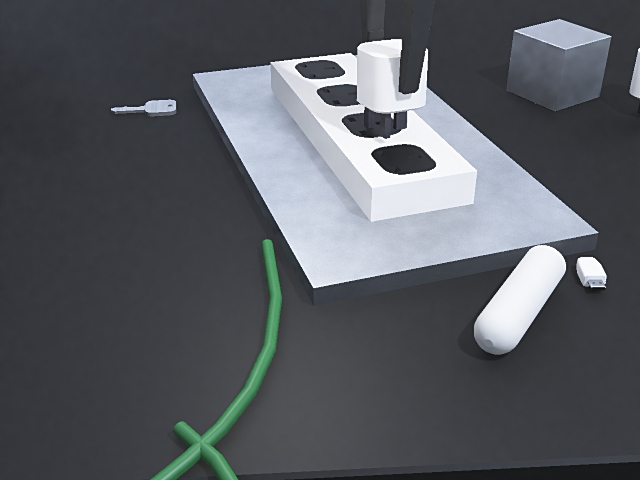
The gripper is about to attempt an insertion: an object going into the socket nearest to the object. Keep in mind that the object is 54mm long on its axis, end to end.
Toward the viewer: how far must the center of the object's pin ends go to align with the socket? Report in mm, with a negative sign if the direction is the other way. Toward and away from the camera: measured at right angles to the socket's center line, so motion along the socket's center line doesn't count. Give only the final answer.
-13.3

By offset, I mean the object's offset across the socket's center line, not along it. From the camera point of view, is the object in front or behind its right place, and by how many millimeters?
In front, 13.3 mm

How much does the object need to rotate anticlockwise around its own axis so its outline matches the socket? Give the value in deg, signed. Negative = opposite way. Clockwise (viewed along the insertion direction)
-6

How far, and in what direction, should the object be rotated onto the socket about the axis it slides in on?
6 degrees clockwise

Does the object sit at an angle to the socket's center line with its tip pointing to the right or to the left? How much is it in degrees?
1° right

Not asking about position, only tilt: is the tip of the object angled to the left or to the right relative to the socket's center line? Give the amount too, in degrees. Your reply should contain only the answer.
1° right

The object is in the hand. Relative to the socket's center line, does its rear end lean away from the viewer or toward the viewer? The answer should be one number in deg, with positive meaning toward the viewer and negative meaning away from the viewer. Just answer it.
-6

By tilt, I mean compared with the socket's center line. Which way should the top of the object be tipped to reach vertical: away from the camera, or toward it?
toward
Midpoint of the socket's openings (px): (371, 124)
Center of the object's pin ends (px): (389, 130)
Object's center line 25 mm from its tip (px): (391, 92)
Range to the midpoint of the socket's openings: 54.9 cm
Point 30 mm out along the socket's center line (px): (372, 81)
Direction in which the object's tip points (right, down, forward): [0.01, 0.90, 0.44]
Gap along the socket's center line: 2.2 mm
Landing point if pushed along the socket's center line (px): (389, 133)
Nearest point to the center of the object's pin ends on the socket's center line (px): (371, 121)
